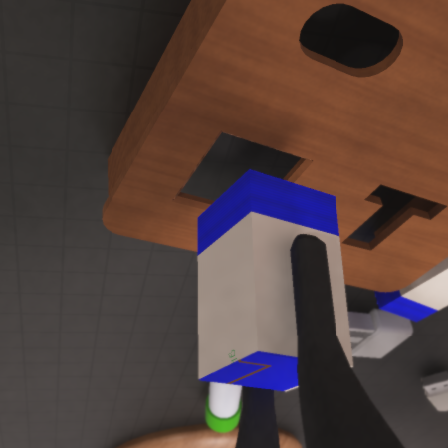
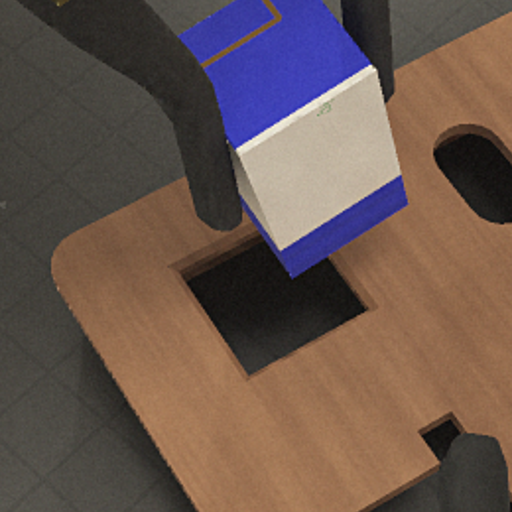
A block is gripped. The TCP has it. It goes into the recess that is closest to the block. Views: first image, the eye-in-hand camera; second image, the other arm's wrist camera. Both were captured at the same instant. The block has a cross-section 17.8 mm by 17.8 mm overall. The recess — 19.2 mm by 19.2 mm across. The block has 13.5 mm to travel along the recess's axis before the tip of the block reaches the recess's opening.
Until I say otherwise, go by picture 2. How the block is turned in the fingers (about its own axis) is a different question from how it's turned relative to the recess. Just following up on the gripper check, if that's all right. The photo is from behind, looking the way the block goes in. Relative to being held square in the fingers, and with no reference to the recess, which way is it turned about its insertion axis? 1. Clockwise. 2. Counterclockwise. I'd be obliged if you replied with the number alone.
1

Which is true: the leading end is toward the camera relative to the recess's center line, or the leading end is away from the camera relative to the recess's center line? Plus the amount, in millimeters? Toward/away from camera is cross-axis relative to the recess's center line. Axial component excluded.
away, 5.8 mm

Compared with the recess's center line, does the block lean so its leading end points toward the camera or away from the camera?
away

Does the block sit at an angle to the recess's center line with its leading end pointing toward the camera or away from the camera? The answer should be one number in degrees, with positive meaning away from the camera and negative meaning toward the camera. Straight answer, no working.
4.4

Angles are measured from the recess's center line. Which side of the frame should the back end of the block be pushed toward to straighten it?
Right

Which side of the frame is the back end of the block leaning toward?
Left
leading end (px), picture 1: (264, 206)
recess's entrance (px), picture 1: (240, 181)
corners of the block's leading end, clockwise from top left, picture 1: (197, 216), (249, 168), (335, 195), (276, 237)
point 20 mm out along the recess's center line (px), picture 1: (255, 263)
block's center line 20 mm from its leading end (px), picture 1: (270, 310)
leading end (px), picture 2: (314, 193)
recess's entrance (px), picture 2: (272, 286)
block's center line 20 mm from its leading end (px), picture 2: (285, 110)
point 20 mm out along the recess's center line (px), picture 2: (266, 204)
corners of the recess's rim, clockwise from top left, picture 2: (177, 267), (296, 205), (369, 305), (248, 372)
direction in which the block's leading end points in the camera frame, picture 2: [0.15, 0.36, 0.92]
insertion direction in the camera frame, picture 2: [-0.01, 0.44, 0.90]
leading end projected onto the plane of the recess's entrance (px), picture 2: (316, 248)
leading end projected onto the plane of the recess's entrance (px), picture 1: (253, 151)

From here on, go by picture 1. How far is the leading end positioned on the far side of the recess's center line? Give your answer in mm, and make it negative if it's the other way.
-7.8

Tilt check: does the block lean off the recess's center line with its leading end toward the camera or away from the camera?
toward

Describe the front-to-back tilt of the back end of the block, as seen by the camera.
Leaning away from the camera
